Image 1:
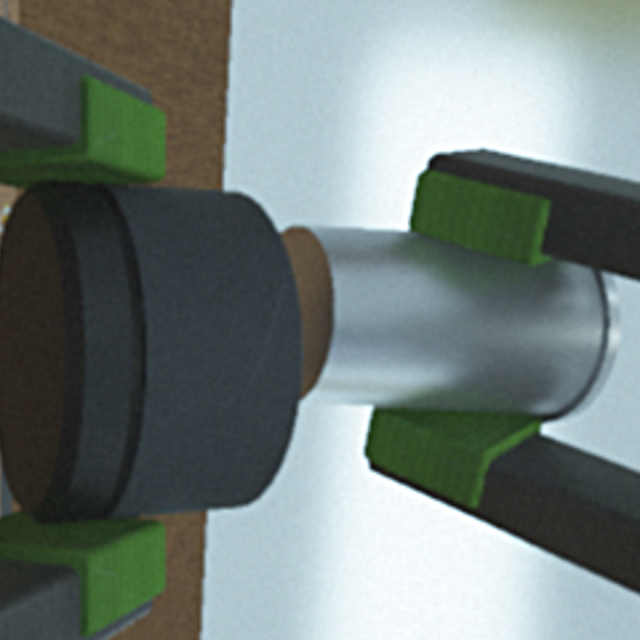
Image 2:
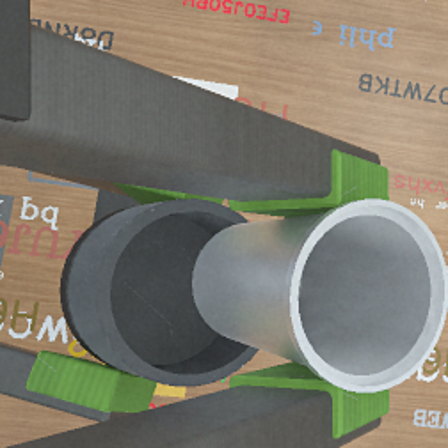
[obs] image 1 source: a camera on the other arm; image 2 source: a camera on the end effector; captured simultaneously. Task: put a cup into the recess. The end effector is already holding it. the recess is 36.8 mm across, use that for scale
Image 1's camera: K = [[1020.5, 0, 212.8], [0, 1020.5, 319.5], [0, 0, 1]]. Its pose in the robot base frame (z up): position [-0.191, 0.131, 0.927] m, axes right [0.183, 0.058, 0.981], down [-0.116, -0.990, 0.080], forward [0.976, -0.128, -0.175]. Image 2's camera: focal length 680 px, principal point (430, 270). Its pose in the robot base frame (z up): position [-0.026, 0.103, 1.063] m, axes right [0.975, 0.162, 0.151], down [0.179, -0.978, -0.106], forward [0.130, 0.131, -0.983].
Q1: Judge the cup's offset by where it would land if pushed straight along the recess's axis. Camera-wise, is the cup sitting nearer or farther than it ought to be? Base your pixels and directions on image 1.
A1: farther
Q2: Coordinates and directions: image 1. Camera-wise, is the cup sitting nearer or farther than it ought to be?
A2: farther
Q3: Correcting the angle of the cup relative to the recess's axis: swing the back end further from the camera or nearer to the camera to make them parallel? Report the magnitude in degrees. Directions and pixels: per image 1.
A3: Further, 1 degree
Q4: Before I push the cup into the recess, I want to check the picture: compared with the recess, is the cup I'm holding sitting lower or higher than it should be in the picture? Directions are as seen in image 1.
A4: higher
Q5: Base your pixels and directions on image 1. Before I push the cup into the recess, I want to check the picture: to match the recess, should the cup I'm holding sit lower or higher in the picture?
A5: lower
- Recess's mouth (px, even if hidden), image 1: (228, 349)
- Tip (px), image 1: (290, 314)
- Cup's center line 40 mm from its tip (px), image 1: (514, 323)
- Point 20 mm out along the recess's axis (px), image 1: (354, 347)
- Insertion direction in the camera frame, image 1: [-0.91, 0.00, -0.41]
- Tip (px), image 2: (250, 282)
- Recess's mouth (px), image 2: (196, 292)
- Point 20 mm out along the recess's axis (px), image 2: (238, 296)
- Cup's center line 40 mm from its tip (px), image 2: (354, 293)
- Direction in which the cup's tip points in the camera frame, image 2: [-0.65, -0.04, 0.76]
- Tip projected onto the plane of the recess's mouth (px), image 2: (224, 280)
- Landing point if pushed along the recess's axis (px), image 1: (212, 313)
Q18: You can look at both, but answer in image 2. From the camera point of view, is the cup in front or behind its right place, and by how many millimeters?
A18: Behind, 6.4 mm
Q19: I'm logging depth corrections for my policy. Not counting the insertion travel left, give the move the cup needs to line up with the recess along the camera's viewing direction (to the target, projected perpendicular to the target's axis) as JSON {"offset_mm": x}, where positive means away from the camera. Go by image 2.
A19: {"offset_mm": -6.4}
